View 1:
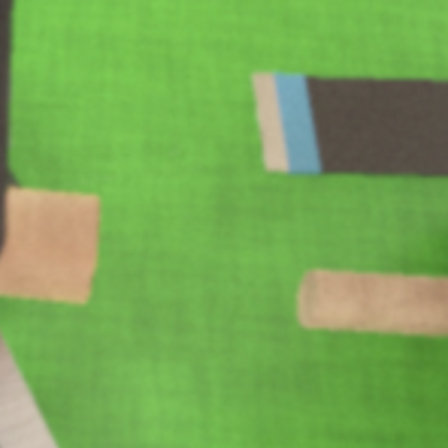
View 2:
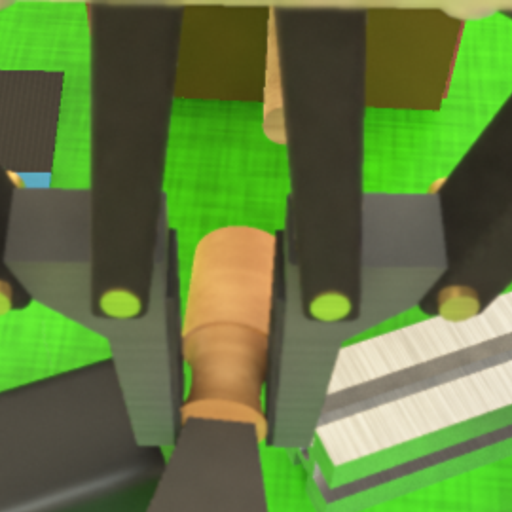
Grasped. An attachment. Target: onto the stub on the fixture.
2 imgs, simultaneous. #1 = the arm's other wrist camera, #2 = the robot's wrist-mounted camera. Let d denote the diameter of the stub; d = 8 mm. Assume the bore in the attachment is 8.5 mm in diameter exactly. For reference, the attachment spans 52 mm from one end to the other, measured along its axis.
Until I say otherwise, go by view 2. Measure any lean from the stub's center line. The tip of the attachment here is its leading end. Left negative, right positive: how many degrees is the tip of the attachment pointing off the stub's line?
3°

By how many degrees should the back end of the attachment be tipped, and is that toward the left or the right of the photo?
3°, toward the right.

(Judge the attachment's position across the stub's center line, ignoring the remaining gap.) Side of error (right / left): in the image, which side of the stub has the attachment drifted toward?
Left

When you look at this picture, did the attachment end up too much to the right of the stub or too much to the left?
left
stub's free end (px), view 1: (307,298)
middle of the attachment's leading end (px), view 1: (92,250)
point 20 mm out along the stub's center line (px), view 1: (164,289)
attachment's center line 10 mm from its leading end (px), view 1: (22,243)
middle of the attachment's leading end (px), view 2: (243,259)
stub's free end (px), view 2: (286,126)
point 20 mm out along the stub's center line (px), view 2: (282,213)
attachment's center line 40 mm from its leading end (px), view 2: (214,478)
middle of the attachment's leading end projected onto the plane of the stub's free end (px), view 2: (251,123)
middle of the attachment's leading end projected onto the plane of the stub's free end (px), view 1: (303,263)
